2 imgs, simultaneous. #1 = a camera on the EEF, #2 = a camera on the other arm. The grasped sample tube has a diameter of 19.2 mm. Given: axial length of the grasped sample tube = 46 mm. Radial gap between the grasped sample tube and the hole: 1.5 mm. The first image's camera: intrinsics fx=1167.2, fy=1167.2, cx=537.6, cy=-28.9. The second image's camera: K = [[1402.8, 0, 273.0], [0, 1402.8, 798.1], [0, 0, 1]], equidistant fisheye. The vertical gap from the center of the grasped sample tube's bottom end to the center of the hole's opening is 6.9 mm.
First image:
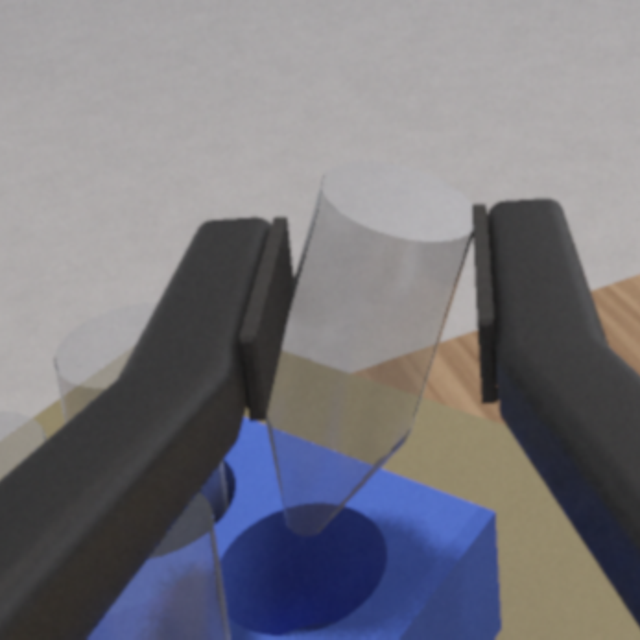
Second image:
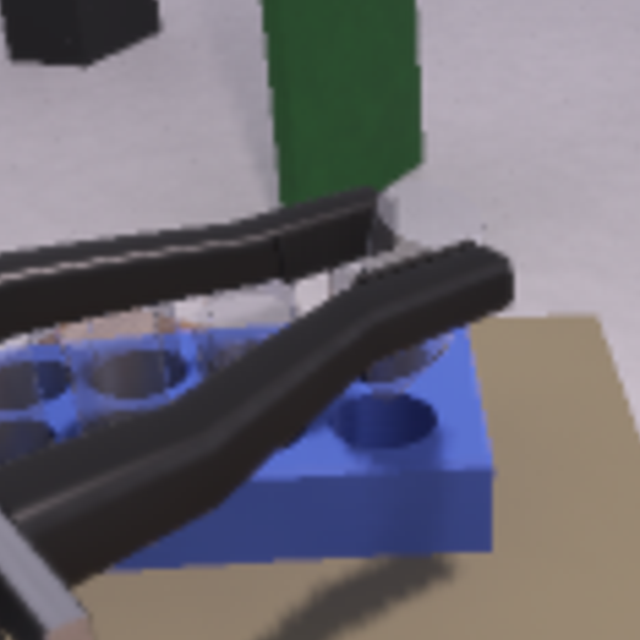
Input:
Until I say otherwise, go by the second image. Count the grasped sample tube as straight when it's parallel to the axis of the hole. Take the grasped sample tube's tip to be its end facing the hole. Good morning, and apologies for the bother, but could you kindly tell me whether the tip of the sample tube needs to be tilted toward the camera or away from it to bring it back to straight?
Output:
Toward
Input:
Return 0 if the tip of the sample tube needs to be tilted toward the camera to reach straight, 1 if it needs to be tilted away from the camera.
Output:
0
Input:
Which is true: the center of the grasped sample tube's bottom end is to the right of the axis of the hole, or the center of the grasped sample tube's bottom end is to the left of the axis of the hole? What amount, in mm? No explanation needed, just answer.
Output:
0 mm
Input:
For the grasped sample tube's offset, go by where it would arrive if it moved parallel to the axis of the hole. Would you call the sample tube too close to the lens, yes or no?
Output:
Yes
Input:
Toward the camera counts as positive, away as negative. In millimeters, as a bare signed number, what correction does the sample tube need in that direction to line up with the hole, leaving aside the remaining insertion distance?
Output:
-1
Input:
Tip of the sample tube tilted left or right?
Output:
Left
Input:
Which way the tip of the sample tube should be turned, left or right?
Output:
It should be turned to the right.
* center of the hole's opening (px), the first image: [302, 564]
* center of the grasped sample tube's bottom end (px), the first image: [304, 522]
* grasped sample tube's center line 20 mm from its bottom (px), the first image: [344, 388]
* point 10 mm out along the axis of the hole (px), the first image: [294, 501]
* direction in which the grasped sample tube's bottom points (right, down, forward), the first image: [-0.29, 0.93, 0.22]
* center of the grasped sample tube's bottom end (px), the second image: [383, 393]
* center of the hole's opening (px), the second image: [383, 419]
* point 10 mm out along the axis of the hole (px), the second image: [381, 377]
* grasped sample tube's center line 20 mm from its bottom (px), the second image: [402, 320]
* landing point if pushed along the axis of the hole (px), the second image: [385, 422]
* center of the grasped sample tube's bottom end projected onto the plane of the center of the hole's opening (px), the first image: [309, 565]
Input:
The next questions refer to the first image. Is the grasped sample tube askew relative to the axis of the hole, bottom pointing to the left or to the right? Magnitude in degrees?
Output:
19° left
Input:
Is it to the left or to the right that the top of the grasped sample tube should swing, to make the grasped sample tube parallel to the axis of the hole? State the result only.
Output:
left
